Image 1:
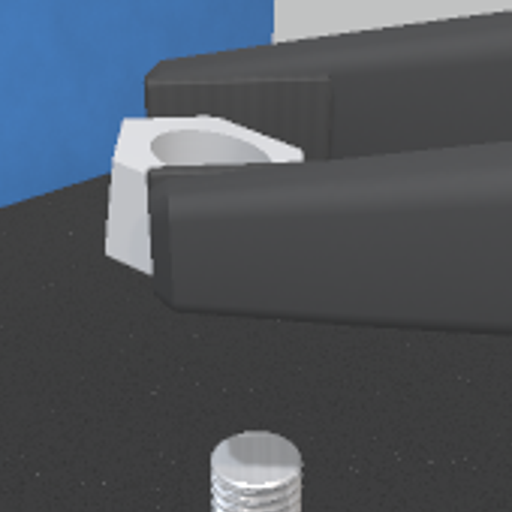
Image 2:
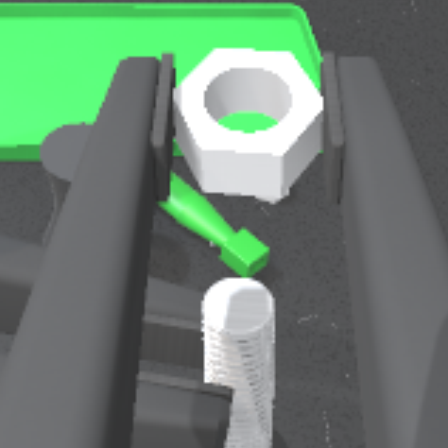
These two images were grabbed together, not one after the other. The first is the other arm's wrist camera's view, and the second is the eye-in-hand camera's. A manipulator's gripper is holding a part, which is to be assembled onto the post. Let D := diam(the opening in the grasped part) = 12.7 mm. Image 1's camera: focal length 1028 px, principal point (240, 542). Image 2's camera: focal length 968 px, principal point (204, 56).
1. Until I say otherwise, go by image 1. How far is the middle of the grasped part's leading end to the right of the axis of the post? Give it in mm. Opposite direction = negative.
-6.2

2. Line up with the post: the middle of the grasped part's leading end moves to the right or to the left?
right

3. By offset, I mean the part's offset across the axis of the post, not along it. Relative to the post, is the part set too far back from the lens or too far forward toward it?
Too far back from the lens, 1.1 mm.

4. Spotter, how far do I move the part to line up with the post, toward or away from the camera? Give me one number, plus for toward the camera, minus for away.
+1.1 mm

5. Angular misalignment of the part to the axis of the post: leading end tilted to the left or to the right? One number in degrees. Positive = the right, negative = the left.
-10
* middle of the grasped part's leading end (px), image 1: (198, 246)
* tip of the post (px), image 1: (256, 457)
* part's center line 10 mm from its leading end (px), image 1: (211, 156)
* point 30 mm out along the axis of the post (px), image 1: (255, 237)
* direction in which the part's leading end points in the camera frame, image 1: [-0.17, 0.73, 0.66]
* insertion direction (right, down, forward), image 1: [0.01, 0.73, 0.68]
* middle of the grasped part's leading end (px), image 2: (247, 143)
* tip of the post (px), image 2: (238, 303)
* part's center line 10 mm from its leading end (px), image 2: (247, 99)
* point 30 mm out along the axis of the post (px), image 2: (237, 163)
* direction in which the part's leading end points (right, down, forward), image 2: [0.03, 0.70, 0.72]
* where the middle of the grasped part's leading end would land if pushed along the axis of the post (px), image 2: (247, 274)
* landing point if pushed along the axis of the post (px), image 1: (207, 453)
